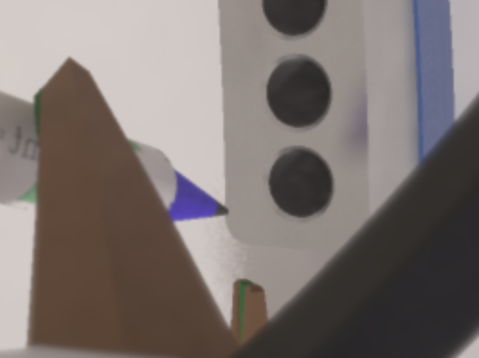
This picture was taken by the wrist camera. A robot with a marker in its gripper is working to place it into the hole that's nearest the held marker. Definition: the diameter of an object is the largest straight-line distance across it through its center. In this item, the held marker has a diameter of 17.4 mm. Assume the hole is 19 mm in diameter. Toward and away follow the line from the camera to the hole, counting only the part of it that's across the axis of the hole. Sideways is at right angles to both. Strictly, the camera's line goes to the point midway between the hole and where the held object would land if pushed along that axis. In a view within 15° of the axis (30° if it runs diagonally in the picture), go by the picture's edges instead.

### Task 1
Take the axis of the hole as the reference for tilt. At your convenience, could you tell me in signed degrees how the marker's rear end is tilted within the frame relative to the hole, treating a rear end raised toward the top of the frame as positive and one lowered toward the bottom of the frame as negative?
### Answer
+16°
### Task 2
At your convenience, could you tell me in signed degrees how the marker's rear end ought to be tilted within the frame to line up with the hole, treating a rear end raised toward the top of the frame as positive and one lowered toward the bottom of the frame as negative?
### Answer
-16°
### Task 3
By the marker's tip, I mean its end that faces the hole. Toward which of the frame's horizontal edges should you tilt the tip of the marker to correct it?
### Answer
Toward the top edge
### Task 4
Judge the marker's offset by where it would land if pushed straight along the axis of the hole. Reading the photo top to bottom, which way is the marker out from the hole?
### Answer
Toward the top
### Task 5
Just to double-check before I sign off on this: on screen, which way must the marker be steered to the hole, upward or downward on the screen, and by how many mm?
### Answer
Downward, 1.0 mm
